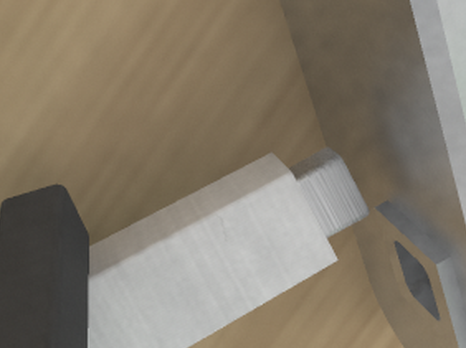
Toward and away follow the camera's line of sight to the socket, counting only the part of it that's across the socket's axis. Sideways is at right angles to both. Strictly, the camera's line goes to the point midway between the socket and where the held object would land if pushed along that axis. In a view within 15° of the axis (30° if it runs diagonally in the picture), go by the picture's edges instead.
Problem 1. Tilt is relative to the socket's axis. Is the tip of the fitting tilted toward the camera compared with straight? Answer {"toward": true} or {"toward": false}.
{"toward": true}

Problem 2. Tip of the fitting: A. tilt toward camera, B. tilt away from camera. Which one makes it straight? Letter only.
B

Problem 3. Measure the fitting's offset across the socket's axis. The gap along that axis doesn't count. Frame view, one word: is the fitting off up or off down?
up

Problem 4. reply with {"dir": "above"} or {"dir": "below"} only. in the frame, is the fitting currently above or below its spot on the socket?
{"dir": "above"}

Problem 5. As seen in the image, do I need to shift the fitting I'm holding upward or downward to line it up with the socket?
downward
